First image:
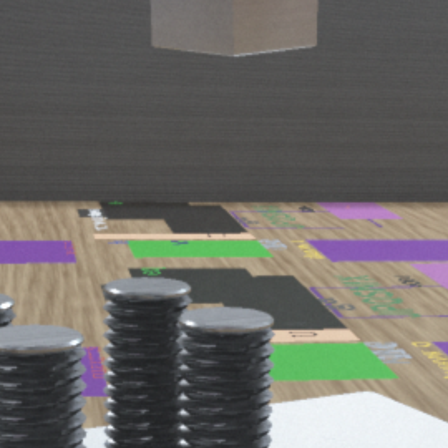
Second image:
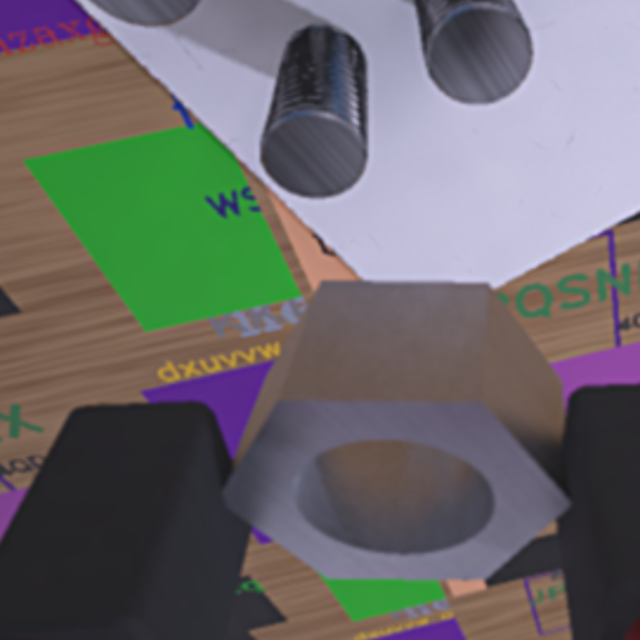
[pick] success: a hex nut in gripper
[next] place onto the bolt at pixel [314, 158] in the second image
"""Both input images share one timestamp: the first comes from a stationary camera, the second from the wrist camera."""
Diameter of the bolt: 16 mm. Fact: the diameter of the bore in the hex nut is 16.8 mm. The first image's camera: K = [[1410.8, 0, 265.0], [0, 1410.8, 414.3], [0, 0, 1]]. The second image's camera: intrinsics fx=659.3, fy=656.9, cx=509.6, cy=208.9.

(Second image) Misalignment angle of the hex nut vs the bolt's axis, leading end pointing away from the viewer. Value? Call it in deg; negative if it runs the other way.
0

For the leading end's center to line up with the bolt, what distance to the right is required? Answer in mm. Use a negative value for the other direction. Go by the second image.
-12.3

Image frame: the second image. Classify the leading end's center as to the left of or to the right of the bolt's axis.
Right

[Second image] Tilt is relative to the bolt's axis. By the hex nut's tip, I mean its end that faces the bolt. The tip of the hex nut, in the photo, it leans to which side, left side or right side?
right
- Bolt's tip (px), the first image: (226, 316)
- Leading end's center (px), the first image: (235, 37)
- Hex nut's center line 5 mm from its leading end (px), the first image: (234, 5)
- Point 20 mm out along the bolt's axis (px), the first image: (228, 191)
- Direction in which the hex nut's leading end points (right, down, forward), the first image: [0.00, 0.90, 0.44]
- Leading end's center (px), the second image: (414, 376)
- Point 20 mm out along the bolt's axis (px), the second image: (304, 241)
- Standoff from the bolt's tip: 43.1 mm
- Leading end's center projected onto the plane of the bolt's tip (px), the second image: (398, 154)
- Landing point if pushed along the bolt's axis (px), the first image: (230, 301)

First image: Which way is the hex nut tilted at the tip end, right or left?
Right
